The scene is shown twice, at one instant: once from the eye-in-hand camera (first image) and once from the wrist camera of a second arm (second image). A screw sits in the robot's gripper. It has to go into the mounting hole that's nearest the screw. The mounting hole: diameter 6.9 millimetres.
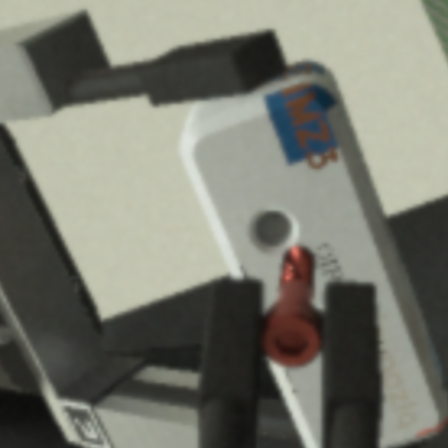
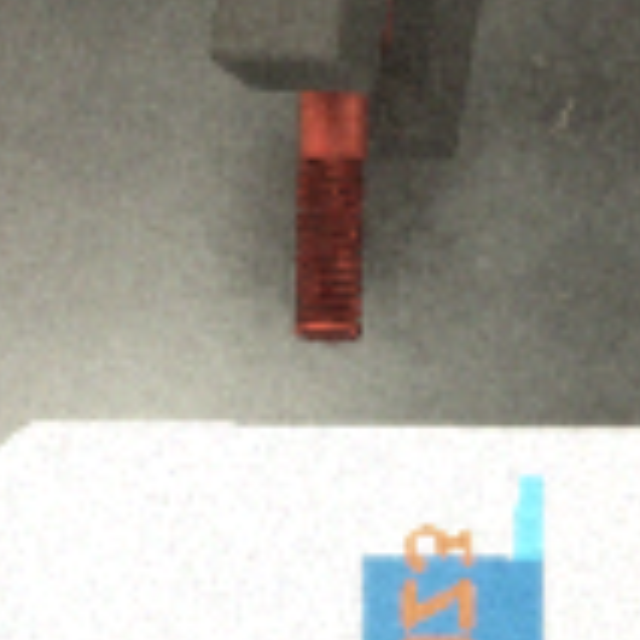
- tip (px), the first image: [299, 260]
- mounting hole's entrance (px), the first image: [273, 230]
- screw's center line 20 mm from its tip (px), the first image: [294, 311]
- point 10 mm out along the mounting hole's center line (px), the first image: [271, 251]
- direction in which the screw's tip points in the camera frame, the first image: [0.03, -0.44, 0.90]
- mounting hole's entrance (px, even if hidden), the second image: [285, 448]
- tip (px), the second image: [327, 335]
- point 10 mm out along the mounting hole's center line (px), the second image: [288, 327]
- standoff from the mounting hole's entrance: 10.4 mm
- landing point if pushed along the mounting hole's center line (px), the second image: [325, 458]
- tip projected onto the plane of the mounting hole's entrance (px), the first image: [299, 238]
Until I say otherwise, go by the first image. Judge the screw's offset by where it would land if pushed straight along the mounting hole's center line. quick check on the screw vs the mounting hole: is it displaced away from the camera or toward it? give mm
away from the camera, 1.2 mm
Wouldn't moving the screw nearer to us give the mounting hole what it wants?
Yes
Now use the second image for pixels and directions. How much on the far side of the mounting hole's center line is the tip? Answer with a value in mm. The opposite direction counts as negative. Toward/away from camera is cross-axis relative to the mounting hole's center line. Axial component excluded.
3.6
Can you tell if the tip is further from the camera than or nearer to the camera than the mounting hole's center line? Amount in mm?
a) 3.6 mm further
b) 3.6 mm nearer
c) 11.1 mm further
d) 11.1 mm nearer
a
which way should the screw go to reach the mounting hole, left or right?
left
